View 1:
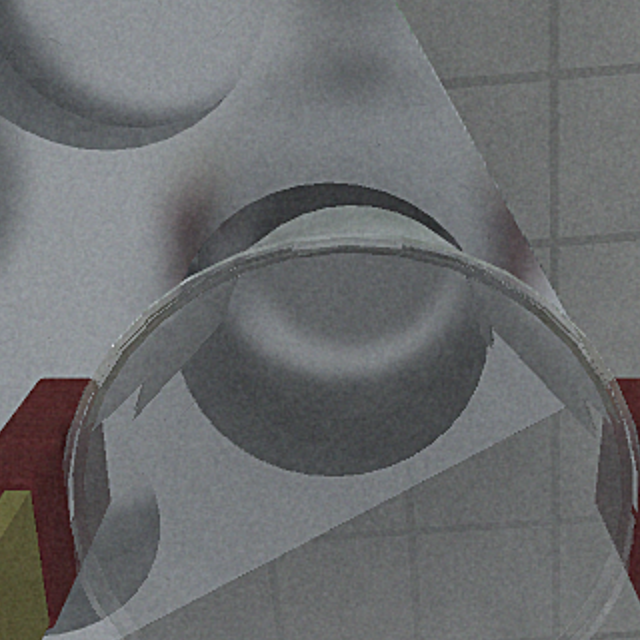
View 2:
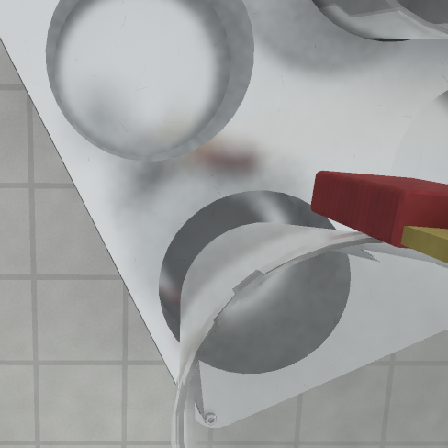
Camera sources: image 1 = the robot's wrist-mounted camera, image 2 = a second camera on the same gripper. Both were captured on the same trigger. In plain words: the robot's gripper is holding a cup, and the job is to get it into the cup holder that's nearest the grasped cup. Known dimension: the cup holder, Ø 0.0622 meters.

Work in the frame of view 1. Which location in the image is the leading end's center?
(352, 335)
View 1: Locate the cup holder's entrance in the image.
(331, 338)
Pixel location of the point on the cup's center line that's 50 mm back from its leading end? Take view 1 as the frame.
(352, 454)
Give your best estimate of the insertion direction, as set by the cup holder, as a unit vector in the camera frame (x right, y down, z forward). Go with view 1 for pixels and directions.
[0.00, -0.38, 0.93]
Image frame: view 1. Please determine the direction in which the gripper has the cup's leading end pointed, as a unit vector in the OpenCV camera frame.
[0.00, -0.38, 0.93]
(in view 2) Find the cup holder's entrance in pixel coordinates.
(254, 285)
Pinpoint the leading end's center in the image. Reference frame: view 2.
(260, 300)
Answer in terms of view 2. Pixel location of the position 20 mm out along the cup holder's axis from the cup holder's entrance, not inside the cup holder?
(275, 307)
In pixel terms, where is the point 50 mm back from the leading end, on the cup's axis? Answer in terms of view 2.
(330, 379)
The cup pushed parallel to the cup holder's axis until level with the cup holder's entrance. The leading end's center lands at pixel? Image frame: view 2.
(257, 298)
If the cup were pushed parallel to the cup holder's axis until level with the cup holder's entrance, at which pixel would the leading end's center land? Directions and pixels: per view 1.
(352, 330)
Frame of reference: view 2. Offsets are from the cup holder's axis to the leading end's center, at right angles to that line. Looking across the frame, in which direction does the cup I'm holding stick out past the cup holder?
To the right.
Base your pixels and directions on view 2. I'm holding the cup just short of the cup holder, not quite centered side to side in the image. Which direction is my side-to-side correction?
Leftward.
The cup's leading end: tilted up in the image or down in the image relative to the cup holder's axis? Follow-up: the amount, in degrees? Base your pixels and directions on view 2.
0.0 degrees
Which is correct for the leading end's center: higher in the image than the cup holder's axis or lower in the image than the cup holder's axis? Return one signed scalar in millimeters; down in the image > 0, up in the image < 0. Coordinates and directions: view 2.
4
